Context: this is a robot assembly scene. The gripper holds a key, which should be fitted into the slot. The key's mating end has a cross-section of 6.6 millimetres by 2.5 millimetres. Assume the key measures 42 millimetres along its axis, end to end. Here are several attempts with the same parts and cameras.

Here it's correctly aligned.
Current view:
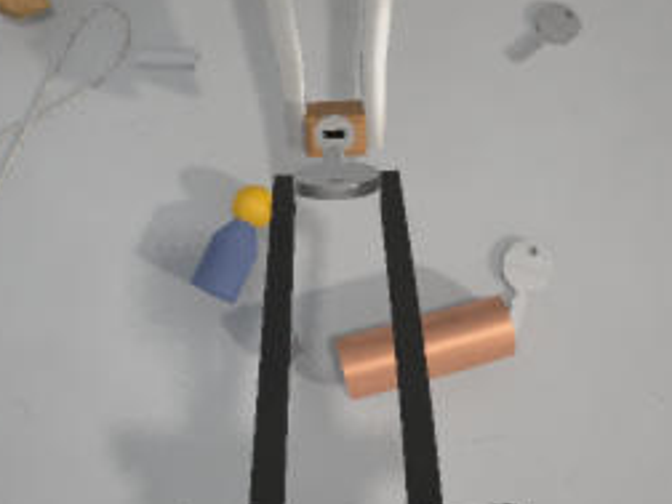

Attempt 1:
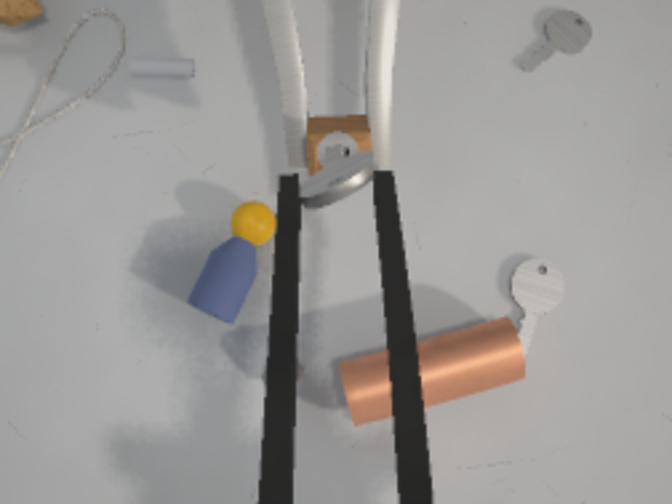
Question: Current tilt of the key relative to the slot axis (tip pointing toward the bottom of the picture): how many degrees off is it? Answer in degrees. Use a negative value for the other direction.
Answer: 0
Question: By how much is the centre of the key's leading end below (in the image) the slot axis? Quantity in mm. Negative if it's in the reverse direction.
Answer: -2.6
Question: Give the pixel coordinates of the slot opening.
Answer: (338, 152)
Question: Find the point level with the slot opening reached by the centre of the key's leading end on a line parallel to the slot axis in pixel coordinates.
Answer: (336, 144)

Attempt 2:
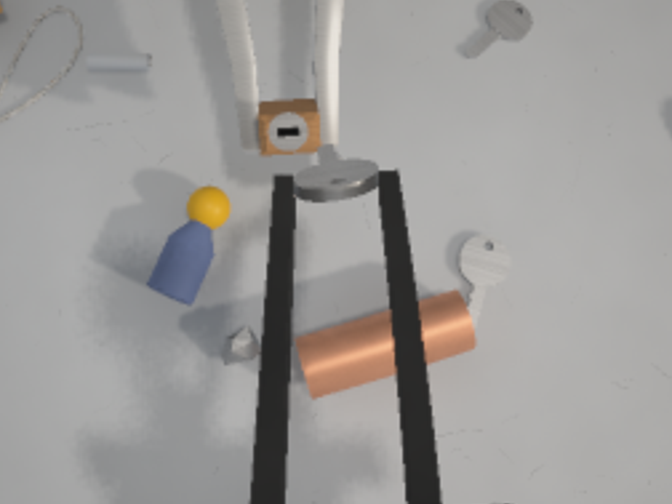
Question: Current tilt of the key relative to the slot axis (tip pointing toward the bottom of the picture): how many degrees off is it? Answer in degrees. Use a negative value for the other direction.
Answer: -1
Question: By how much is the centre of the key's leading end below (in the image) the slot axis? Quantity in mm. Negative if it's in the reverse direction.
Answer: +0.5
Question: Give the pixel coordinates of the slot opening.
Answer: (288, 132)
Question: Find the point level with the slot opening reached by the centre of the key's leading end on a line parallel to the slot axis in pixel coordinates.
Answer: (323, 133)

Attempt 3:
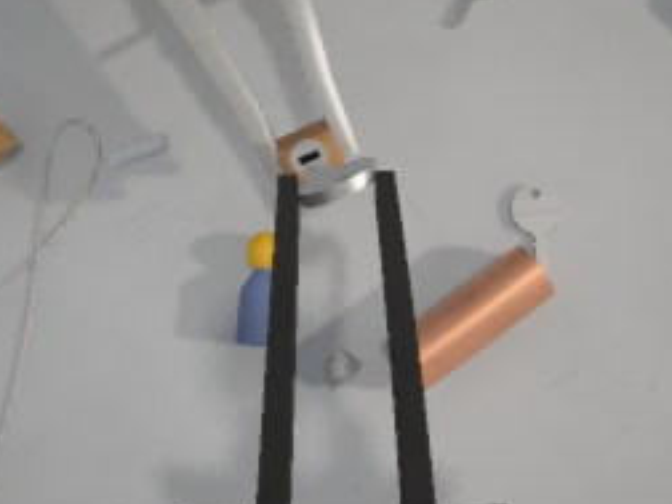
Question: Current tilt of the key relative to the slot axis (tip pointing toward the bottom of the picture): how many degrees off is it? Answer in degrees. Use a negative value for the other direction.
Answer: +7
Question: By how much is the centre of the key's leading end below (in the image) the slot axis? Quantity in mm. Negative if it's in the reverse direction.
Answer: -2.2
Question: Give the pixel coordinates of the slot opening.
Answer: (309, 157)
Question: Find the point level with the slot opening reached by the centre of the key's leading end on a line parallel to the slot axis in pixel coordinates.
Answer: (306, 151)

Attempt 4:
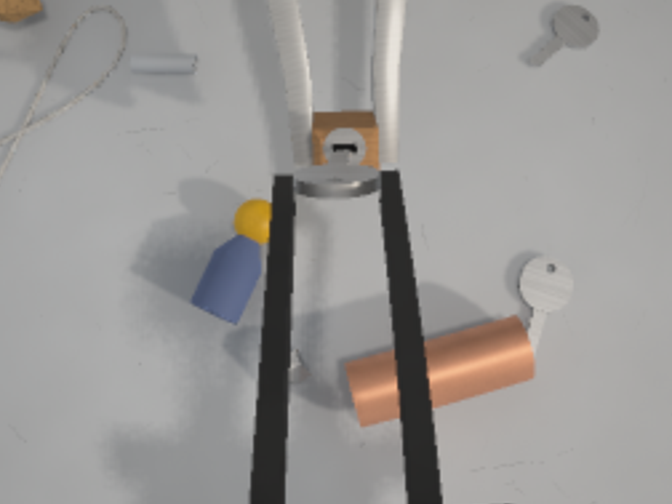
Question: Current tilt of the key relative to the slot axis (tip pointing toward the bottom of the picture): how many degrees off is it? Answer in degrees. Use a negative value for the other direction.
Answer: +2
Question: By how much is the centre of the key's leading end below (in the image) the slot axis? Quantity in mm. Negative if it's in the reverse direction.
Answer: +1.2
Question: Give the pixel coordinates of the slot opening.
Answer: (344, 148)
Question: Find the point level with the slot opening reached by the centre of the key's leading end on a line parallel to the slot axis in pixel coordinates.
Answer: (344, 152)

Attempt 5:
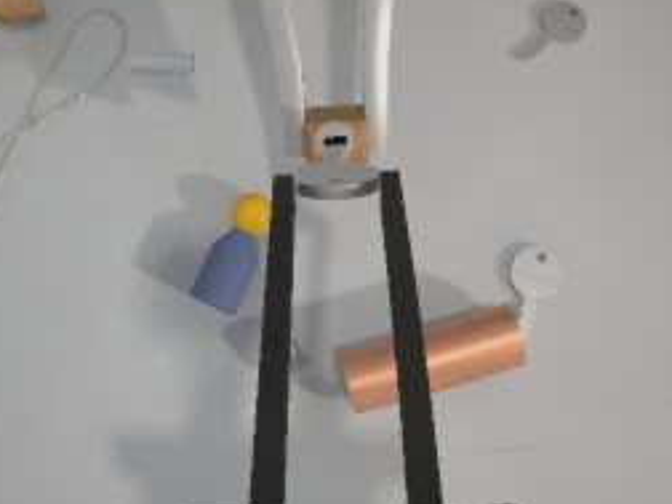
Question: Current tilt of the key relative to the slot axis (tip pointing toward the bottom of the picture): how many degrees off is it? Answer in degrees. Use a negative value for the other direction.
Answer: 0
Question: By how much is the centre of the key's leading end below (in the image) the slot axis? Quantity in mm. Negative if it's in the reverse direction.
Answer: +0.1
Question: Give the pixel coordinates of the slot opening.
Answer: (335, 141)
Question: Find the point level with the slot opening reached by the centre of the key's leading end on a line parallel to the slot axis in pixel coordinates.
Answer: (334, 141)

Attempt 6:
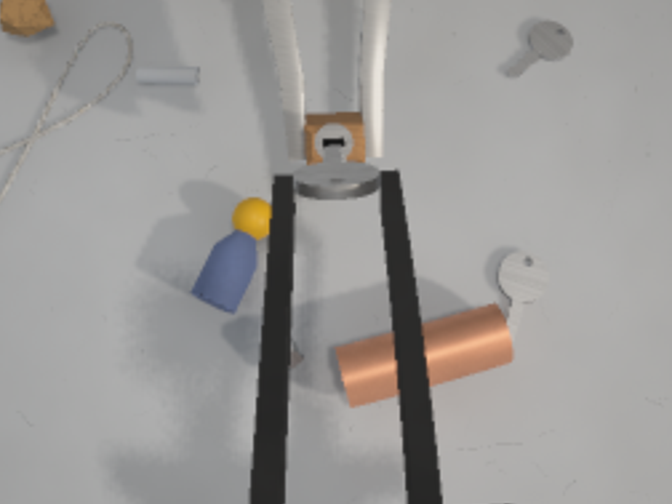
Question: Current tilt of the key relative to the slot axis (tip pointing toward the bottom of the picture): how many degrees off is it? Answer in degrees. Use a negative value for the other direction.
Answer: -3
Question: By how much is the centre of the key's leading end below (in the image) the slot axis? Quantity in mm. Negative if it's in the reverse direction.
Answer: -2.8
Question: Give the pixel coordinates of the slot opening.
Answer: (333, 142)
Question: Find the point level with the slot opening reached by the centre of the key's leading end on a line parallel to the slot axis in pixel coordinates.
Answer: (333, 134)
